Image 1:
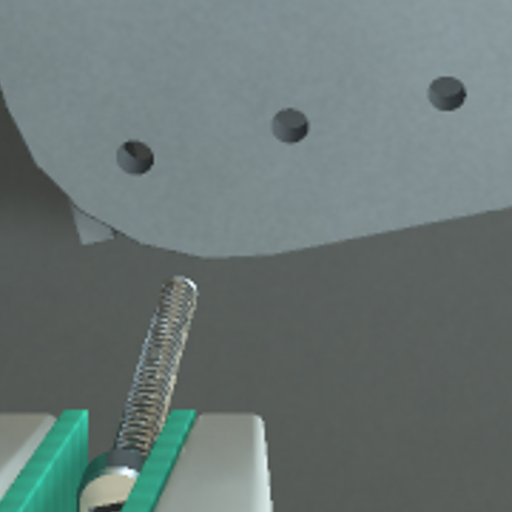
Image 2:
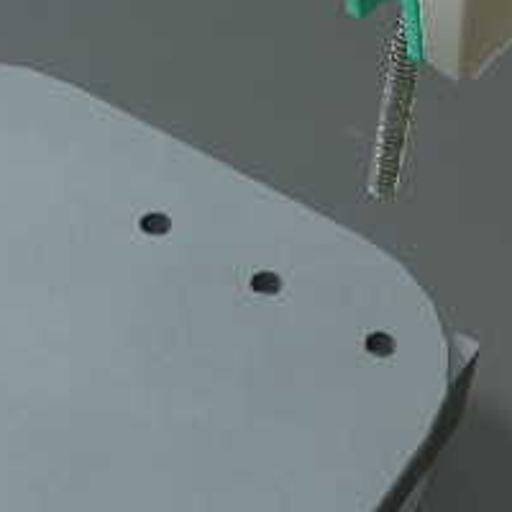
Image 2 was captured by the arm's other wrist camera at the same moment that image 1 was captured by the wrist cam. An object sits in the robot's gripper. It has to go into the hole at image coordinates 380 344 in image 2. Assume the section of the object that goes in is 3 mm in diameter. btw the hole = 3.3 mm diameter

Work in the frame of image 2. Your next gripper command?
Shift the object 2.8 mm right and 6.7 mm towards the camera. Then guide it straight in.
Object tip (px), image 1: (179, 291)
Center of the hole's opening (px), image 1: (135, 157)
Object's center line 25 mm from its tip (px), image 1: (124, 486)
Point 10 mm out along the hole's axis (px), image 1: (114, 211)
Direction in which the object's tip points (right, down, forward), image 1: [0.00, -0.28, 0.96]
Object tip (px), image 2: (382, 188)
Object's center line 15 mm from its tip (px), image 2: (402, 76)
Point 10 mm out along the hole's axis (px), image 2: (393, 282)
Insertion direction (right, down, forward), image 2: [-0.18, 0.67, 0.72]
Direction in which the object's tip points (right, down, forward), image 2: [-0.18, 0.67, 0.72]
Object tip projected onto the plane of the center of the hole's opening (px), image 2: (363, 291)
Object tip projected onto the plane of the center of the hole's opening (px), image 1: (206, 197)
